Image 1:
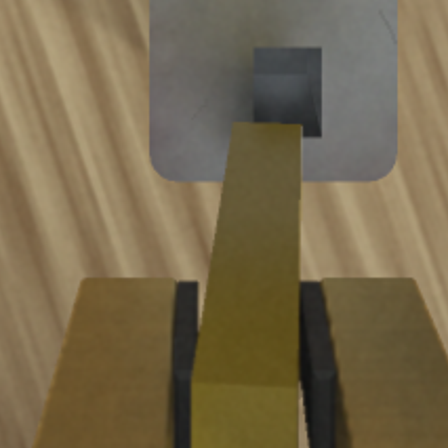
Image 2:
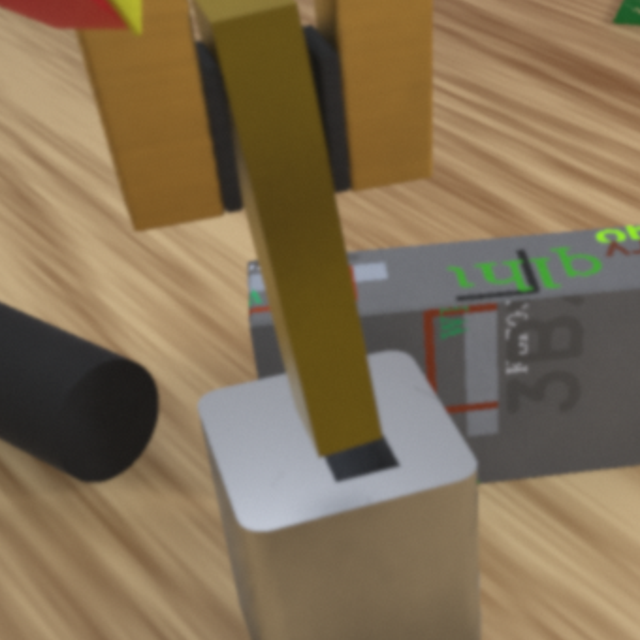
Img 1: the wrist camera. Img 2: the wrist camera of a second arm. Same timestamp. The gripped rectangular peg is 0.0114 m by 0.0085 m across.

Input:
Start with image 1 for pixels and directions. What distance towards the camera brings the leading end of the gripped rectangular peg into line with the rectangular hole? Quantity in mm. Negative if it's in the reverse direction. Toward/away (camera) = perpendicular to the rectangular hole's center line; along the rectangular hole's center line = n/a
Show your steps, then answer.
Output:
Image 1: tip at (267,169), rectangular hole at (287,92)
Image 2: tip at (338,422), rectangular hole at (355,448)
Let g be the gap along the axis, d the offset away from image 1's camera, and s the offset to the right in image 1
s ≈ -4.1 mm
In image 1 it looks 8.4 mm out along the axis: 0.35 g + 0.93 d + 0.03 s = 8.4
In image 2 it looks 3.6 mm out along the axis: 0.79 g - 0.57 d + 0.23 s = 3.6
Solving: g = 9.7 mm, d = 5.5 mm
So: 5.5

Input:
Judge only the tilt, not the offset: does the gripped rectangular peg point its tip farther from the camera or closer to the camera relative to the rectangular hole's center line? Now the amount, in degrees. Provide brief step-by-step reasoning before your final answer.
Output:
If it were straight, the gripped rectangular peg would be seen about 24° from end-on
It's seen about 23° from end-on
Its rear end leans 24 - 23 = 1° closer to the camera, so its tip points farther from the camera
So: 1° farther

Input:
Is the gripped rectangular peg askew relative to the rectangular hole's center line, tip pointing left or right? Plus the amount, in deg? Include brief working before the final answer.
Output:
Tip at (267,169)
50 mm back along its center line: (246,425)
If it were straight, that would be at (297,431)
The difference has a component of 49.6 px left
At about 12.0 px/mm, that's 49.6 / 12.0 = 4.1 mm
Its rear end leans asin(4.1 / 50) = 5° that way, so its tip points right
So: 5° right

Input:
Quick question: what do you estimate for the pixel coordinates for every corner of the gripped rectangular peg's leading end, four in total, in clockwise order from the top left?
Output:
(232,121), (301,124), (301,216), (232,213)

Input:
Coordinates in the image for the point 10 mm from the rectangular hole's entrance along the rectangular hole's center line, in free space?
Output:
(293,122)

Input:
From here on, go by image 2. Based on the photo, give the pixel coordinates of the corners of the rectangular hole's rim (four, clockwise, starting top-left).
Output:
(312,432), (374,417), (400,466), (336,482)

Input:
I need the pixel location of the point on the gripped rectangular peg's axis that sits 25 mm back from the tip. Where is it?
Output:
(299,252)

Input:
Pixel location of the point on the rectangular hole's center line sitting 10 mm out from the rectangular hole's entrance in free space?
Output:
(349,389)

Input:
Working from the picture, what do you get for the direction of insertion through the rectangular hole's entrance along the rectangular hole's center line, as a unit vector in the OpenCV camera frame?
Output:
[0.01, 0.76, 0.65]

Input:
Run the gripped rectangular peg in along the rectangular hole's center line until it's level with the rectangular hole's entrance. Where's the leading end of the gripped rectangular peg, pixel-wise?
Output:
(345,480)

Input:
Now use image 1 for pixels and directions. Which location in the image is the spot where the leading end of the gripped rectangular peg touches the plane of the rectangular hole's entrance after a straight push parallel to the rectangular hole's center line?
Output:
(263,137)

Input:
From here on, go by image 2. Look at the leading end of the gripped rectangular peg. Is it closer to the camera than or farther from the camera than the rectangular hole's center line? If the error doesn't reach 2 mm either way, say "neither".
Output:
Closer

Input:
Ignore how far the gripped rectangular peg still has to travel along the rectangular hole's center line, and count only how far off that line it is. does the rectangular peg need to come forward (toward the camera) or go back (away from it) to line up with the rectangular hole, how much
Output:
back, 6.6 mm
